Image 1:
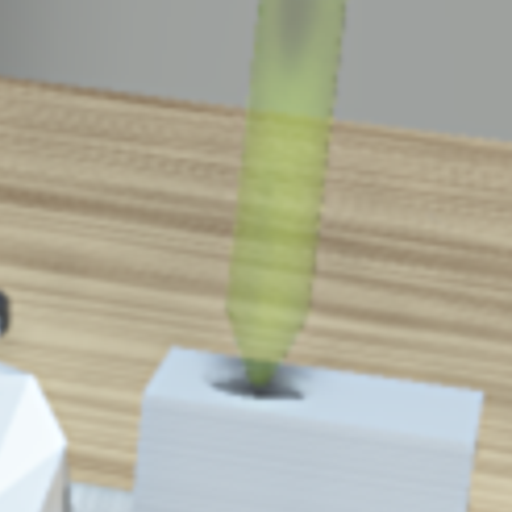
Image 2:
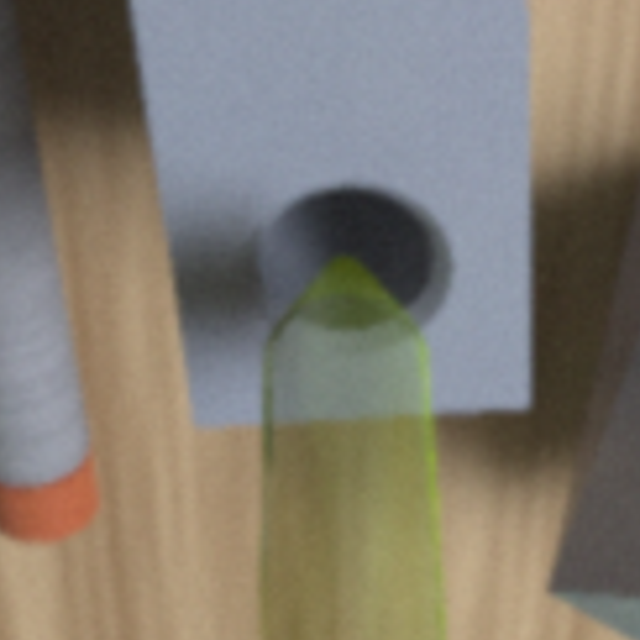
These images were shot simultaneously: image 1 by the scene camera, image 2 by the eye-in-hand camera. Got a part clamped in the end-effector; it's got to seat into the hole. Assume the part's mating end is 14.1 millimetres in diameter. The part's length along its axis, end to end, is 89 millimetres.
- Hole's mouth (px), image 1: [258, 383]
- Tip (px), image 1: [258, 382]
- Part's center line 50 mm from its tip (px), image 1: [291, 95]
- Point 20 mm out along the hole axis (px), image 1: [270, 270]
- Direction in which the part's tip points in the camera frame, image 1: [-0.08, 0.98, 0.19]
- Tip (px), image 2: [343, 273]
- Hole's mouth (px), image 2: [347, 271]
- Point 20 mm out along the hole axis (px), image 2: [352, 414]
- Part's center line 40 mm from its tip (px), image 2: [351, 579]
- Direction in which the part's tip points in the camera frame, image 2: [-0.02, -0.72, 0.69]
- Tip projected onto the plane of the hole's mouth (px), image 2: [343, 271]
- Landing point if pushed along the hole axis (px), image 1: [258, 383]
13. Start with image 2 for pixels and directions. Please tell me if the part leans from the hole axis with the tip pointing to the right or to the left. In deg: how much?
Right, 0.4°
